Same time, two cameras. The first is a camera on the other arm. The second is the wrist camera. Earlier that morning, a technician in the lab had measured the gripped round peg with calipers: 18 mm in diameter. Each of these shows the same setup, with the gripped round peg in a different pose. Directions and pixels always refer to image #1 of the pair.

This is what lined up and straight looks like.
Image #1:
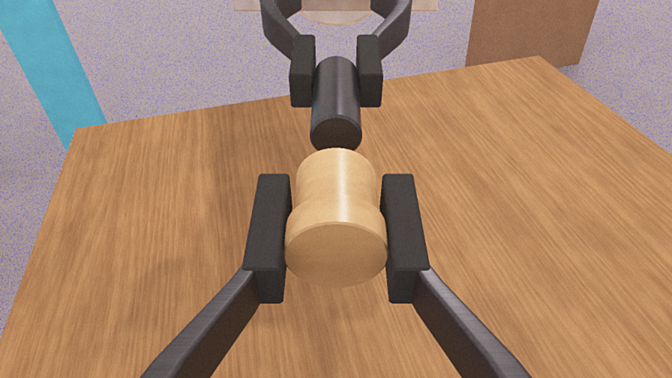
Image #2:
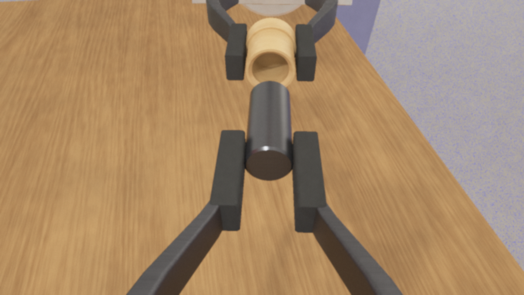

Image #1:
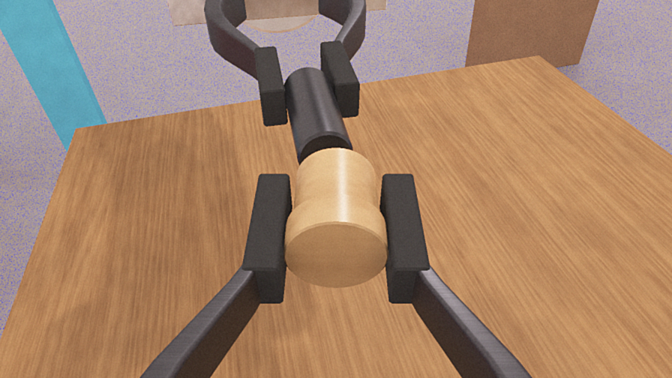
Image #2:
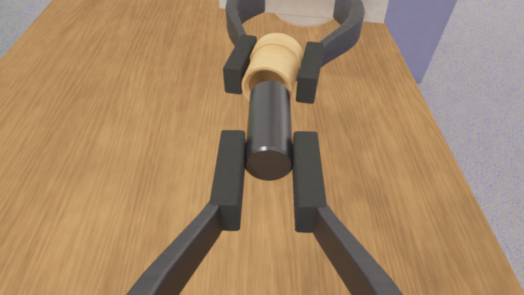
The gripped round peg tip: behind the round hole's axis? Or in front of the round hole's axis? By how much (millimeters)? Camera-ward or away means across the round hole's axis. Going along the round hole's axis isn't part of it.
In front, 2.2 mm
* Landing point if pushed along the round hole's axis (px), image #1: [325, 173]
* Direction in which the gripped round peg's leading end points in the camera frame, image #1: [0.19, 0.67, -0.71]

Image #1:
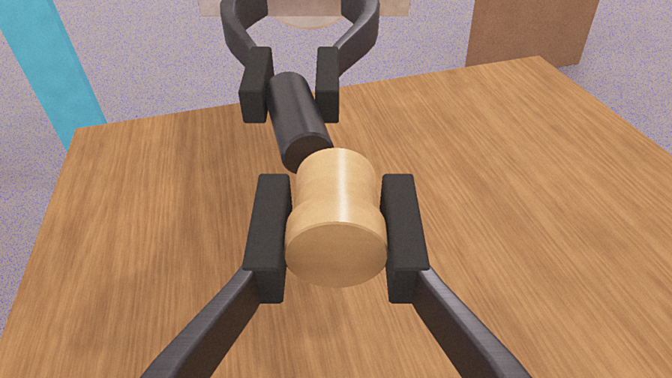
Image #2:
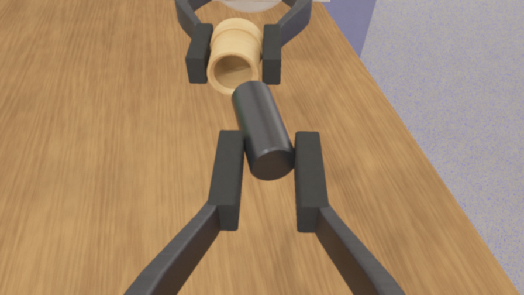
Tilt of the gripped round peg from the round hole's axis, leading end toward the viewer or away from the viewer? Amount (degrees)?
Toward, 1°
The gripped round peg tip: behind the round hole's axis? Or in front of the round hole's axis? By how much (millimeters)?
Behind, 2.3 mm
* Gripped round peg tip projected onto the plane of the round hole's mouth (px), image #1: [306, 183]
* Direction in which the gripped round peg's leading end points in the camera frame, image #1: [0.25, 0.66, -0.71]

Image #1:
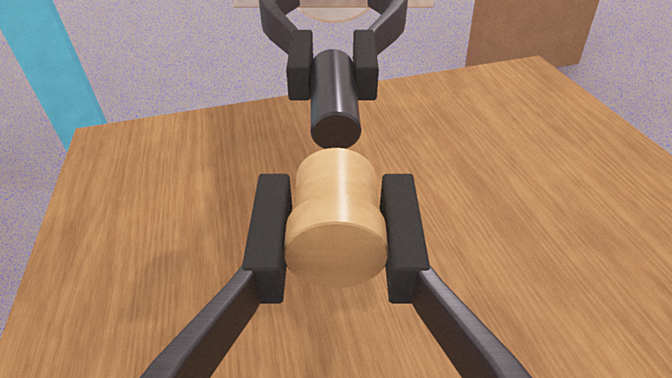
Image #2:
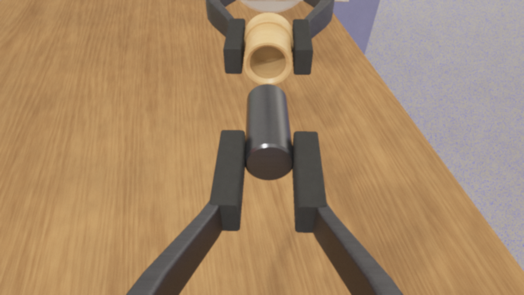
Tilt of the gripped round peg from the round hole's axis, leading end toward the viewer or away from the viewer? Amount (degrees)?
Away, 4°
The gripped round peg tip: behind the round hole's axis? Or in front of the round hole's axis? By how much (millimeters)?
Behind, 2.3 mm
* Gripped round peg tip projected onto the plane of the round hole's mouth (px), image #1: [336, 184]
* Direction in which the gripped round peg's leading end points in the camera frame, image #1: [0.04, 0.73, -0.68]

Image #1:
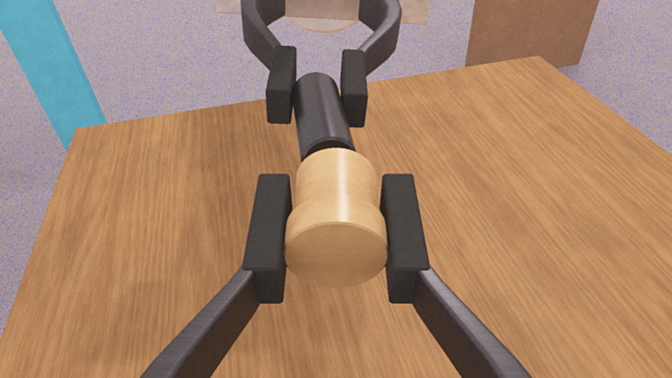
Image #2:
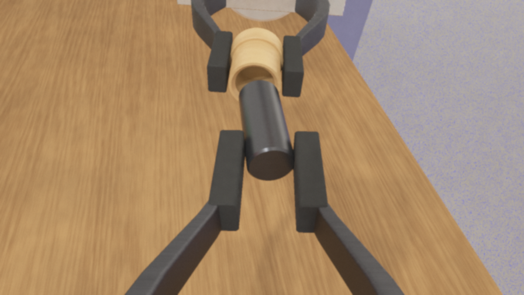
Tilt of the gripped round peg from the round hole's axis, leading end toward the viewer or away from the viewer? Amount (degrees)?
0°
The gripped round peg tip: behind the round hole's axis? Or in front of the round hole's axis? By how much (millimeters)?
In front, 0.3 mm
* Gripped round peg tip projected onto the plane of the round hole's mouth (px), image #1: [329, 178]
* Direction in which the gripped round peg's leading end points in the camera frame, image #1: [0.15, 0.67, -0.72]

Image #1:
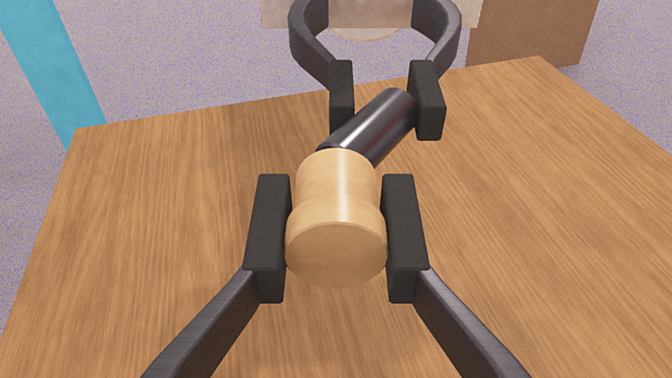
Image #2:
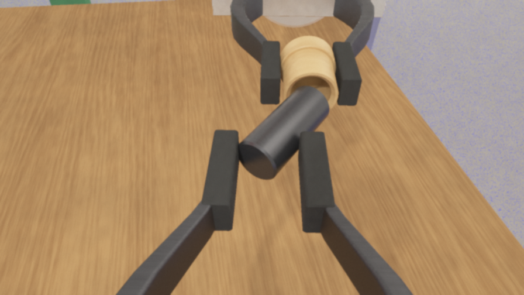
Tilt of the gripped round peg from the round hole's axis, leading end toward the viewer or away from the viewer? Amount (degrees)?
Toward, 2°
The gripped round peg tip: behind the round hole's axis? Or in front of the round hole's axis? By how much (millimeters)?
Behind, 0.1 mm
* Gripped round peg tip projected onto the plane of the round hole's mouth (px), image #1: [335, 179]
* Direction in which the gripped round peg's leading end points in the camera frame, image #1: [-0.55, 0.55, -0.62]
